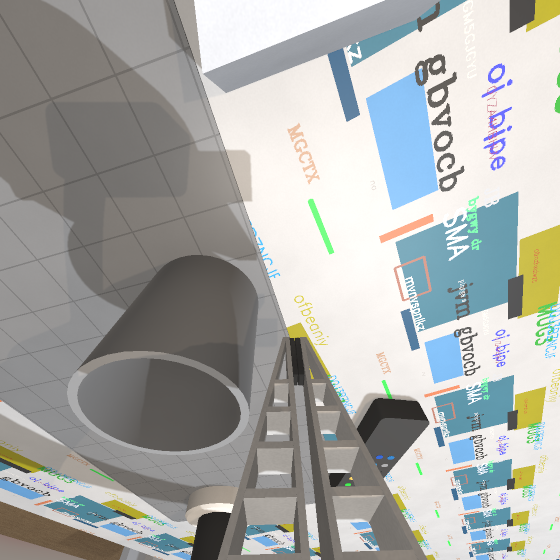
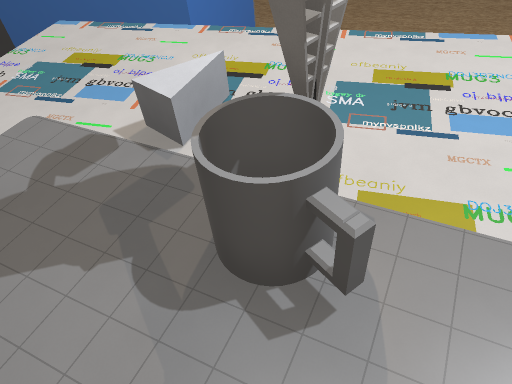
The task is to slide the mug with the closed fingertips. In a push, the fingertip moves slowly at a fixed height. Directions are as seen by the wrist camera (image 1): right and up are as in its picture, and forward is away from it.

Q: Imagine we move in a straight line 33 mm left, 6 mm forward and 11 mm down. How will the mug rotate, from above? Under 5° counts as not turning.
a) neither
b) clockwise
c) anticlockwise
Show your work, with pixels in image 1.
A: The push goes from (294, 342) to (226, 361).
In image 1, it goes mostly left.
The center of mass is at (191, 344). Projected to the push's height, it's at (180, 374).
The push's line passes through the center of mass.
Pushing left, through the center of mass, slides it with almost no turn.
Answer: a

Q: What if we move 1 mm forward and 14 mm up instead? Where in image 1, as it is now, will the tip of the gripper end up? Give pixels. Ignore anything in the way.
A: (294, 311)

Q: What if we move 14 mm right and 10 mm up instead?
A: (323, 320)

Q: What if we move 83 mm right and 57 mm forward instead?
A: (409, 321)
